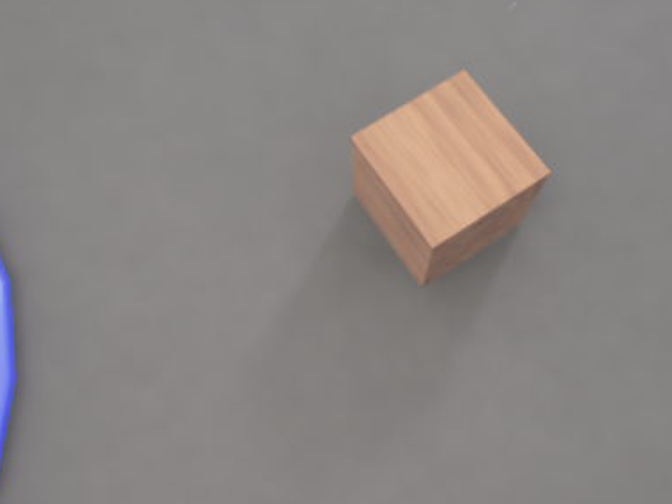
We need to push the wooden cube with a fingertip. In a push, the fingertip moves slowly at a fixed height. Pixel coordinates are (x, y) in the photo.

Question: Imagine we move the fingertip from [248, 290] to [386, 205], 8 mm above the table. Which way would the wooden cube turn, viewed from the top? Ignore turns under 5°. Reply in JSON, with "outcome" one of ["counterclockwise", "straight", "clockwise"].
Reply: {"outcome": "clockwise"}
